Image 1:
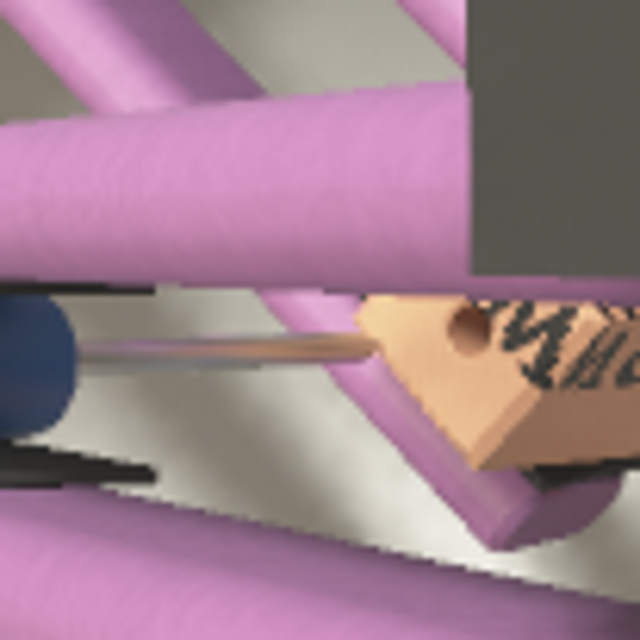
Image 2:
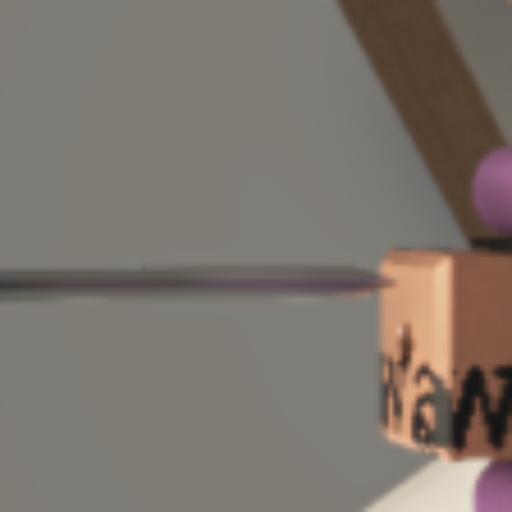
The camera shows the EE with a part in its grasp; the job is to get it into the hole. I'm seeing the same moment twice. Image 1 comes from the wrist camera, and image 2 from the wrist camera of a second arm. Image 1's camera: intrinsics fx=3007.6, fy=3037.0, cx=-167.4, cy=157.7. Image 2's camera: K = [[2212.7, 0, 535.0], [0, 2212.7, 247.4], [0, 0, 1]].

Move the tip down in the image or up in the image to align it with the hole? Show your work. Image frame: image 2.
Tip at (396, 282), hole at (404, 343)
Gap along the axis ≈ 1.6 mm
Pushed straight in, it lands at (418, 282)
Its miss has a component of 61.1 px up in the image
Scale that way ≈ 14.06 px/mm
Offset = 61.1 / 14.06 = 4.3 mm
So: down
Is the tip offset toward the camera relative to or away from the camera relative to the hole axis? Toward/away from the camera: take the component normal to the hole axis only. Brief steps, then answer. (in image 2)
Image 2: tip at (396, 282), hole at (404, 343)
Image 1: tip at (384, 346), hole at (466, 331)
Let g be the gap along the axis, d the offset away from image 2's camera, and s the offset downward in image 2
s ≈ -4.3 mm
In image 2 it looks 0.5 mm out along the axis: 0.95 g + 0.31 d = 0.5
In image 1 it looks 5.4 mm out along the axis: 0.54 g - 0.6 d - 0.59 s = 5.4
Solving: g = 1.6 mm, d = -3.3 mm
So: toward
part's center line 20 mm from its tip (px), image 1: (199, 354)
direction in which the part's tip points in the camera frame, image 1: [0.70, 0.02, 0.71]
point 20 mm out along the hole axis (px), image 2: (126, 348)
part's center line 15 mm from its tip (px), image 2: (185, 284)
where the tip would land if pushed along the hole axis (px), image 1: (397, 345)
